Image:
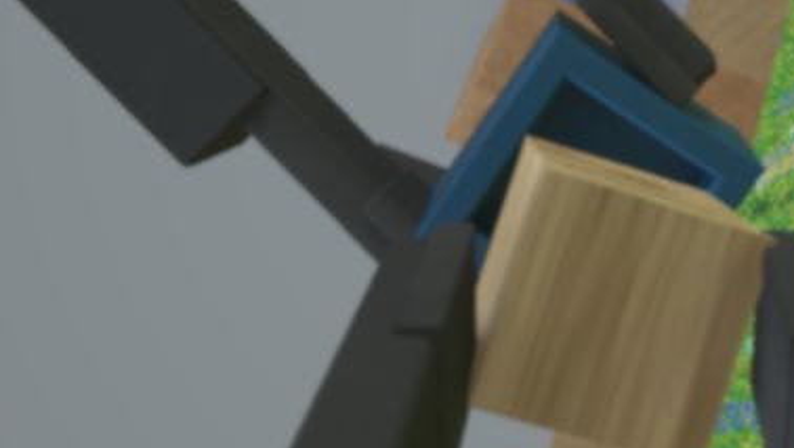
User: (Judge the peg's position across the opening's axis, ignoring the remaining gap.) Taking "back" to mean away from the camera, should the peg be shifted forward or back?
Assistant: forward

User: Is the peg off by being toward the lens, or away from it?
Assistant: Away from the lens, 2 mm.

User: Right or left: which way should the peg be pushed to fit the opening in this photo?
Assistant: It should be pushed to the right.

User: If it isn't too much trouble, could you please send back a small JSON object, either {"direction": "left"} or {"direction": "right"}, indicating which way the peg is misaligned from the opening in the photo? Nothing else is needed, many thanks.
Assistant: {"direction": "left"}

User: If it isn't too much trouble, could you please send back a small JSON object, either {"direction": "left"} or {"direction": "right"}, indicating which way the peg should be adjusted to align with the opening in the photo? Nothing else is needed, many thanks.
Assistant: {"direction": "right"}

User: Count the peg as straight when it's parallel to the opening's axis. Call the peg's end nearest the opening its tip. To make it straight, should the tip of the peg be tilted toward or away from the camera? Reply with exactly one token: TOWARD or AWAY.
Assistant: TOWARD

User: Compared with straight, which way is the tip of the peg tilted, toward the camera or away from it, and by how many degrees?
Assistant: Away from the camera, 7°

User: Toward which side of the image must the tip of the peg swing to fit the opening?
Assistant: Right

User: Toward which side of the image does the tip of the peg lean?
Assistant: Left

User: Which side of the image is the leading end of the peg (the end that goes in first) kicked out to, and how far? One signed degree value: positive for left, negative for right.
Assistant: 6°

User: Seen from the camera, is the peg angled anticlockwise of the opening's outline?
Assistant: Yes

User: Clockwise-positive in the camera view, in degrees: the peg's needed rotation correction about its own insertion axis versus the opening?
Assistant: 16°

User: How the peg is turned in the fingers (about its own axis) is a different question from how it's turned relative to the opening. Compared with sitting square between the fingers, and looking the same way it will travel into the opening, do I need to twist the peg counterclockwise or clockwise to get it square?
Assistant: counterclockwise
